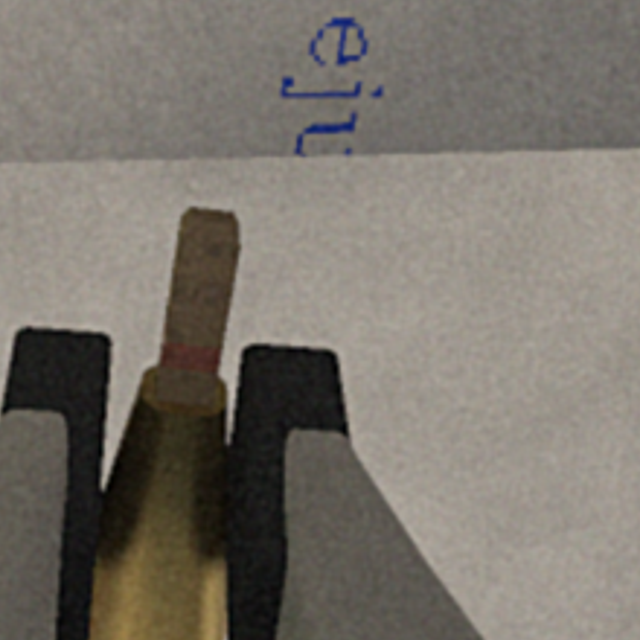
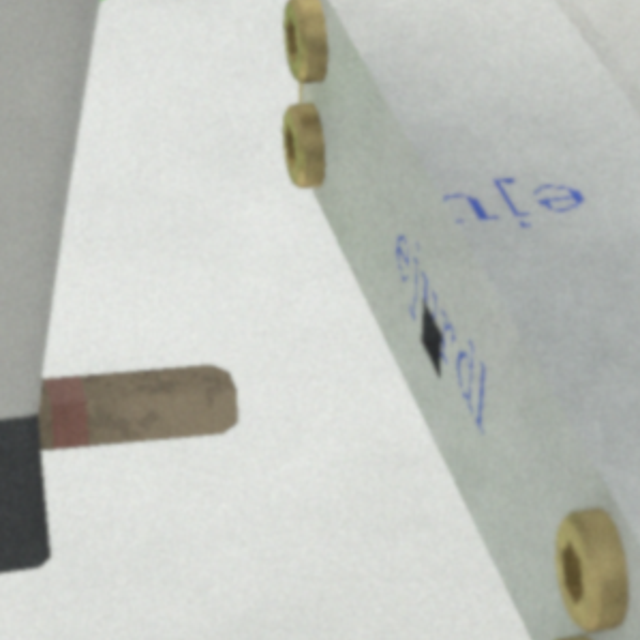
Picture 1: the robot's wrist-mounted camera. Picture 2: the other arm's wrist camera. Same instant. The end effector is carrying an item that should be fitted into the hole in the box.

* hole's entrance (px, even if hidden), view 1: (248, 70)
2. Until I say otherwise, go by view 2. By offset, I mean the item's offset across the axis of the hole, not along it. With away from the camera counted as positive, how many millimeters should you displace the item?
-2 mm
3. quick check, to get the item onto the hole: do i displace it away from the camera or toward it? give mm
toward the camera, 2 mm
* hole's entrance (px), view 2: (431, 338)
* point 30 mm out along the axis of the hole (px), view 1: (205, 439)
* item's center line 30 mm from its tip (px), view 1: (158, 545)
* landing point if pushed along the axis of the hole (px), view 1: (231, 49)
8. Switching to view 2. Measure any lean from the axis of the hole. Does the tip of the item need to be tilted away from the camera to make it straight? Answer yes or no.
yes
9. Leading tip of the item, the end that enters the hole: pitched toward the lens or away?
Toward the lens
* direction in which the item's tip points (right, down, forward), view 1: [0.13, -0.90, -0.41]
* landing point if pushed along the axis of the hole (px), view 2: (427, 372)
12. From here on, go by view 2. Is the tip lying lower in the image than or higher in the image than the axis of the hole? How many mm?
lower, 2 mm
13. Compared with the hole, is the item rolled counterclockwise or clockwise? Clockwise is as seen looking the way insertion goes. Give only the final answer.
counterclockwise
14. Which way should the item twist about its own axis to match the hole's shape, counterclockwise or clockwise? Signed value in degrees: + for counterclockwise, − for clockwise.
-11
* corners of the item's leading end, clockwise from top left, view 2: (229, 371), (237, 390), (238, 423), (230, 403)
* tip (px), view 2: (234, 397)
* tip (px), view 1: (212, 217)
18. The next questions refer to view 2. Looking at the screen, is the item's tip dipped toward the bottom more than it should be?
Yes
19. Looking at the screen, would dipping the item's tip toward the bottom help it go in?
No
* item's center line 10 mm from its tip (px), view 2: (78, 411)
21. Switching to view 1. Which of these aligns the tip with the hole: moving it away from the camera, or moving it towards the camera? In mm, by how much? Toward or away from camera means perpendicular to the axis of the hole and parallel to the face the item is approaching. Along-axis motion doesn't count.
towards, 3 mm
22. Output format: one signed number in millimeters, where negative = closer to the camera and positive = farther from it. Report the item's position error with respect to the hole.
3
